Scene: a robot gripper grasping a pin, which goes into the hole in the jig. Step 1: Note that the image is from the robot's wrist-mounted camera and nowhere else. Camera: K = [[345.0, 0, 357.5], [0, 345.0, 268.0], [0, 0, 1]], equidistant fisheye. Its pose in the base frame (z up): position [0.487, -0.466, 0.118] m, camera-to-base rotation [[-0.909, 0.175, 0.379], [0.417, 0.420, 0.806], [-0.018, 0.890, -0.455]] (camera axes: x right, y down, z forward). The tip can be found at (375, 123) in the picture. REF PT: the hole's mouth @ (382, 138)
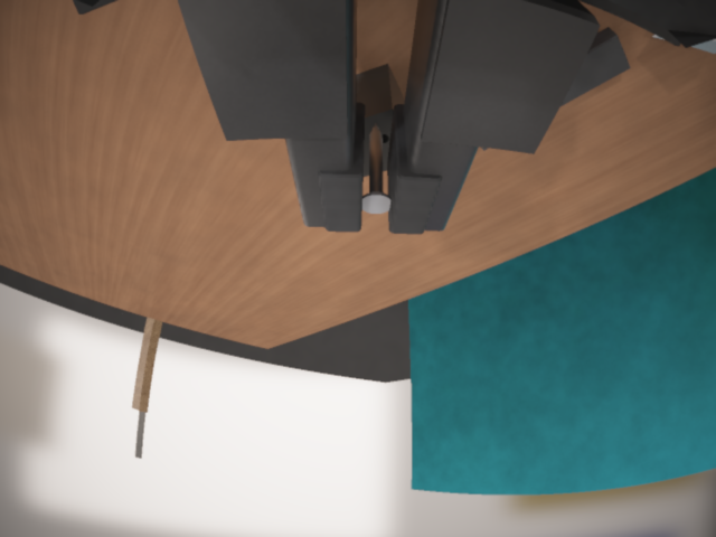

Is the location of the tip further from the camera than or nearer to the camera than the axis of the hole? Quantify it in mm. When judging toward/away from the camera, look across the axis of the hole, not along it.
nearer, 7 mm

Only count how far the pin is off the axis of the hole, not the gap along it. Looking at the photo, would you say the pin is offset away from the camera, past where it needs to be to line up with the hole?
No

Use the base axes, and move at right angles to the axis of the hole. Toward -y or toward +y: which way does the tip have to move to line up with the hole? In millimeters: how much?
+y, 7 mm

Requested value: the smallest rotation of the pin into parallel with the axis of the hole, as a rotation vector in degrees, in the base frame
[2, -1, 0]

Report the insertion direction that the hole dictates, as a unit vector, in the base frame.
[0.00, 0.00, -1.00]

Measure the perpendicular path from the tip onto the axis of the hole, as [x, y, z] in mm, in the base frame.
[0.3, 7.0, 0.0]

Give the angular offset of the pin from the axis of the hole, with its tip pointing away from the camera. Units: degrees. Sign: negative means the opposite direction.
-2

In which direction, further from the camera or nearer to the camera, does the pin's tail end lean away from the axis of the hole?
further

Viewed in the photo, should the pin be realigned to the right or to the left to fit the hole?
Right

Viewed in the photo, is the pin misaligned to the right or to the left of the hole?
Left
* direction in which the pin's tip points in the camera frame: [0.03, -0.91, 0.42]
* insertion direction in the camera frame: [0.02, -0.89, 0.45]
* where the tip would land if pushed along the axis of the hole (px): (375, 123)
